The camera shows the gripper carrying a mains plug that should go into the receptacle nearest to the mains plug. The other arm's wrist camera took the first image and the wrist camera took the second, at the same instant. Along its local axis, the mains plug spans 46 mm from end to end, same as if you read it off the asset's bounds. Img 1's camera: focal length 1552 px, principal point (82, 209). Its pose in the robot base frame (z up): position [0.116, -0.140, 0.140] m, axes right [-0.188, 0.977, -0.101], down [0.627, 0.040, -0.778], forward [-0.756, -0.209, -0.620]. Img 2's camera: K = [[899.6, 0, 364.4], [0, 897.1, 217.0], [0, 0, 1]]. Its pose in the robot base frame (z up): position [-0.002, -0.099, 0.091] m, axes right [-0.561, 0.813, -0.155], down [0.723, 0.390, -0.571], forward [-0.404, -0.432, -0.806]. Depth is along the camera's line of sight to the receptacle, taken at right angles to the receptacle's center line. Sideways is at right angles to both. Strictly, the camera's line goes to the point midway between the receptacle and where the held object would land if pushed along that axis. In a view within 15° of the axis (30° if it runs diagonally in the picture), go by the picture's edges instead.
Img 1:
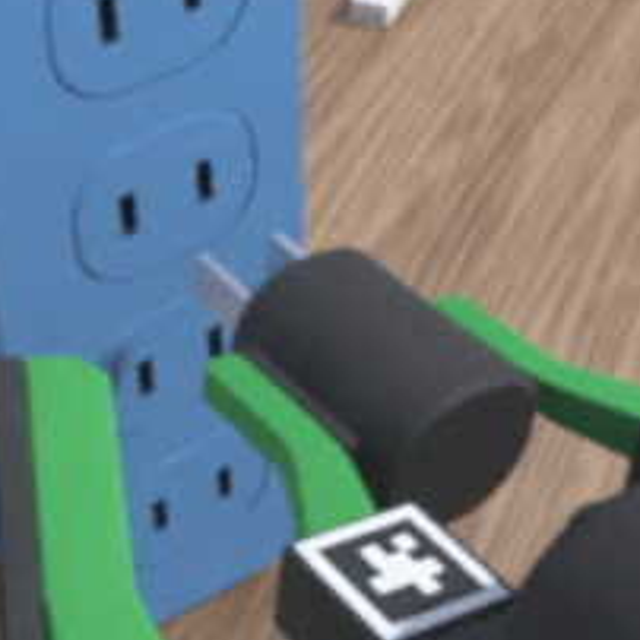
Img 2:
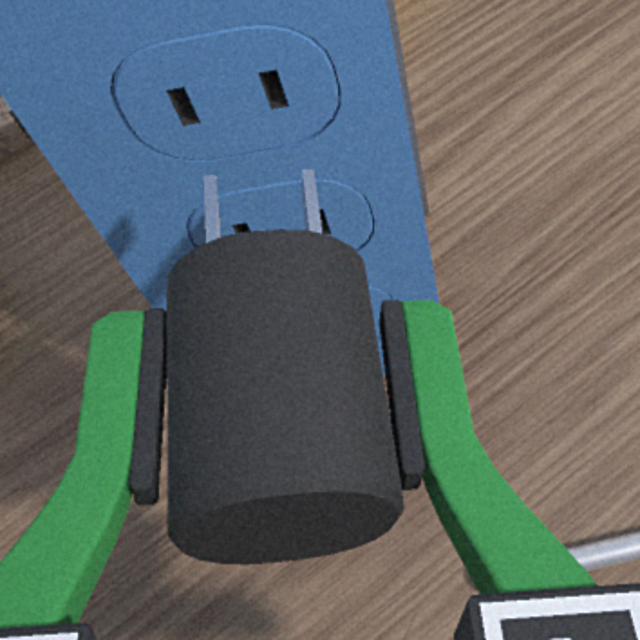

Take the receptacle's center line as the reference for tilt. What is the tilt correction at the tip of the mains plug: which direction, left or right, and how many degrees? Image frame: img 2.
Right, 2°
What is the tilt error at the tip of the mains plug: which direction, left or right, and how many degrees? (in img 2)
Left, 2°
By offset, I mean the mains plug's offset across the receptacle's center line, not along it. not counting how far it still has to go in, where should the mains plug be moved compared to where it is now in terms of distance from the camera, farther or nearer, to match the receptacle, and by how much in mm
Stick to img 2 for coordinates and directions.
nearer, 3.8 mm
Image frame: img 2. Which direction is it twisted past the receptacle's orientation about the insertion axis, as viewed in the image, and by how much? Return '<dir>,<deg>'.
clockwise,13
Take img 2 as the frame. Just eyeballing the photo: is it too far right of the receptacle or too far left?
It's too far right.
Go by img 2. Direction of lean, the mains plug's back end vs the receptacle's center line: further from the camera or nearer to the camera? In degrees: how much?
Nearer, 1°
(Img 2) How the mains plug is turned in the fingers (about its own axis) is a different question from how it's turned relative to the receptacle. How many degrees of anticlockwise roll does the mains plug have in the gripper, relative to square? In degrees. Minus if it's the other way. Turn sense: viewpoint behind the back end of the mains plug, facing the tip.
0
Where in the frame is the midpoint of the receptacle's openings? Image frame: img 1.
(167, 197)
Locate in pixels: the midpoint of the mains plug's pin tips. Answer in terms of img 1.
(233, 260)
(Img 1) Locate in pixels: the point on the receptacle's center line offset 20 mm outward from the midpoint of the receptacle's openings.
(247, 273)
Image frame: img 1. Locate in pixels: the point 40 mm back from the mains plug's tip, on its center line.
(429, 431)
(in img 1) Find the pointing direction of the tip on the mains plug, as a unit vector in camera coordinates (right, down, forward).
[-0.52, -0.49, 0.70]
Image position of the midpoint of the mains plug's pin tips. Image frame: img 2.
(259, 185)
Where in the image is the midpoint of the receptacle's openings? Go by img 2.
(228, 98)
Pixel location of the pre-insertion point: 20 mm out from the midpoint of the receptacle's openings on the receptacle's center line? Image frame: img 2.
(230, 215)
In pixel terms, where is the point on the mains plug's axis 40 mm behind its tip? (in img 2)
(284, 475)
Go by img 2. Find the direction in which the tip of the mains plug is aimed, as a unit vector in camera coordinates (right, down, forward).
[-0.13, -0.79, 0.59]
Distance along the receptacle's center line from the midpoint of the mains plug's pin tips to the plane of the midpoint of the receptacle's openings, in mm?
12.3 mm
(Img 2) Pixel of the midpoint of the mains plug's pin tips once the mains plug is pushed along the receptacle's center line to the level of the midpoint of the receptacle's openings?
(256, 117)
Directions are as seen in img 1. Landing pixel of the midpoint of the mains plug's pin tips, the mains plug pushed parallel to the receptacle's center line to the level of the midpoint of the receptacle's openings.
(185, 215)
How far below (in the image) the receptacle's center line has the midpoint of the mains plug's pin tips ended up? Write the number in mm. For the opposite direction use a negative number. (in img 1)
+0.1
